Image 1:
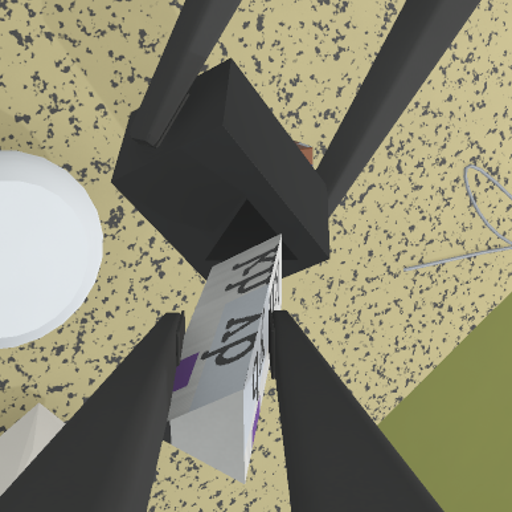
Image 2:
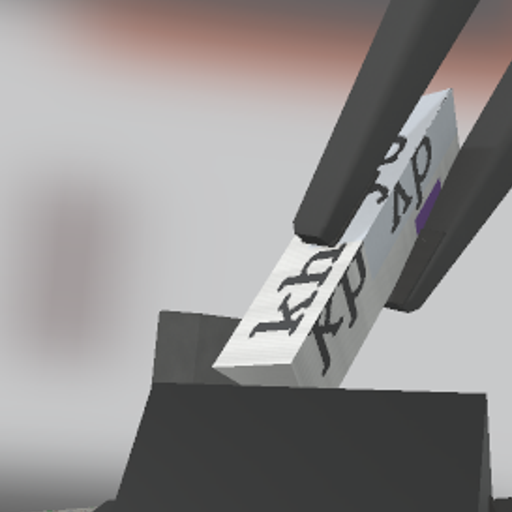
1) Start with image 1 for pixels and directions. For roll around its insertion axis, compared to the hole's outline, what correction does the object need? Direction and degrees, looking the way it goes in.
Counterclockwise 31°
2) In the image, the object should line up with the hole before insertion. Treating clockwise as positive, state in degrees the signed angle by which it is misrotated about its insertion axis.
+31°
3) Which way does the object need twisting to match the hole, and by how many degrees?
Counterclockwise, 31°
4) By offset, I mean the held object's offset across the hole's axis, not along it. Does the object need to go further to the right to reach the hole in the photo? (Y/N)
N
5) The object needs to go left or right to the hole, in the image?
Left
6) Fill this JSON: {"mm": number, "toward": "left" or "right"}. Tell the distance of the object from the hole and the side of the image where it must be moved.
{"mm": 2.3, "toward": "left"}
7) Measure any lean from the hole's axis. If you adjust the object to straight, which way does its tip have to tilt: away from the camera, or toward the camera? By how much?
Toward the camera, 19 degrees
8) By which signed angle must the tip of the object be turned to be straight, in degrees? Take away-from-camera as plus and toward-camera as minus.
-19°
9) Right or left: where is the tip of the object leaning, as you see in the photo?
right
